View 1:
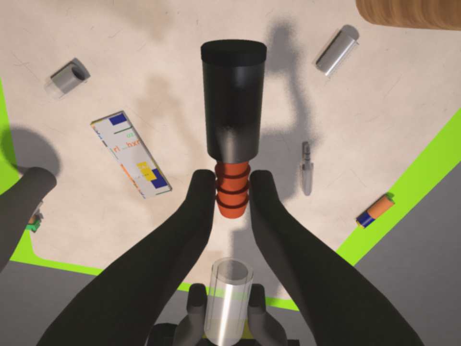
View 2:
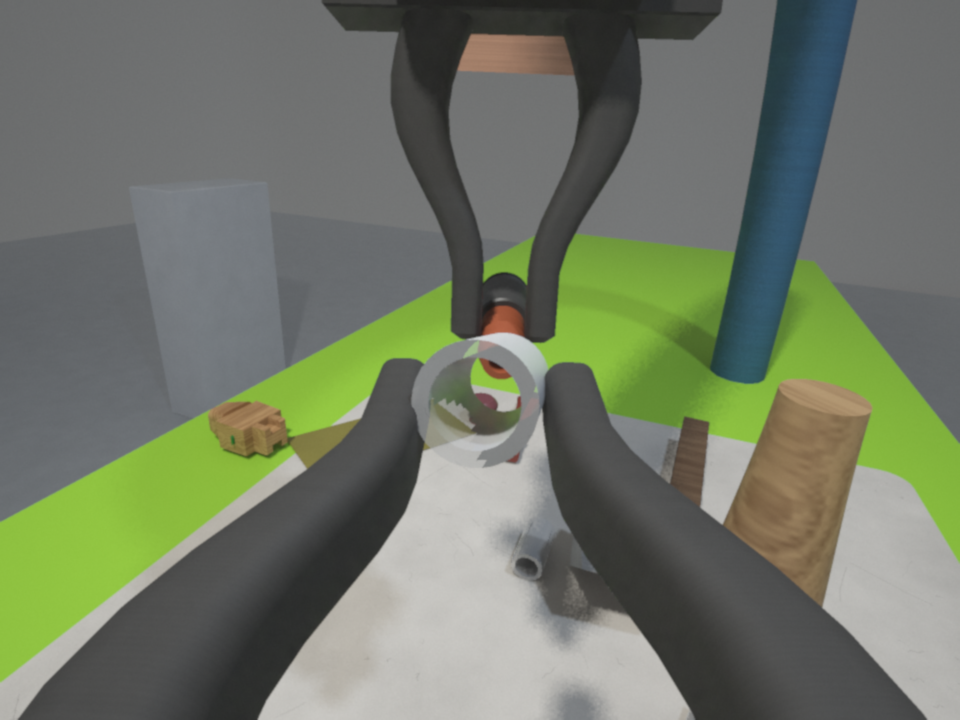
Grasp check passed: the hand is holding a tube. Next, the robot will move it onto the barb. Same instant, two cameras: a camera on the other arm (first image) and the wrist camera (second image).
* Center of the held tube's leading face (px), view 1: [232, 269]
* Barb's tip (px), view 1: [232, 209]
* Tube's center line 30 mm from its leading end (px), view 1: [223, 324]
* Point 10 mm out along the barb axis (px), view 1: [232, 227]
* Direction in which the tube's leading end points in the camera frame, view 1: [0.13, -0.94, -0.30]
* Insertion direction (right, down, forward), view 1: [0.00, -0.81, -0.58]
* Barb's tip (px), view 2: [501, 361]
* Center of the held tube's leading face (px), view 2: [503, 378]
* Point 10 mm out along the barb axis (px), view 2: [500, 378]
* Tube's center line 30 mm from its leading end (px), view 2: [476, 402]
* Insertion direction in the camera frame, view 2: [0.05, -0.38, 0.92]
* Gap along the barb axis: 26.8 mm
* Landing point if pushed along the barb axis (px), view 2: [504, 331]
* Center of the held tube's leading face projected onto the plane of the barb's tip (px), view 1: [233, 224]
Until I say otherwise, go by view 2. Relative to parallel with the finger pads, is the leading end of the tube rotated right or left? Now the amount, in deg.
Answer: Right, 9°
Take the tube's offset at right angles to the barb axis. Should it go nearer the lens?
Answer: No
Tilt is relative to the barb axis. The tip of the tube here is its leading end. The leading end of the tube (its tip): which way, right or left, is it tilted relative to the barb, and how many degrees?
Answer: Right, 7°
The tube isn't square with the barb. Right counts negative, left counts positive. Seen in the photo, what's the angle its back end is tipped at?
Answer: 7°
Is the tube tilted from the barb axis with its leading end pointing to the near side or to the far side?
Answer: Far side
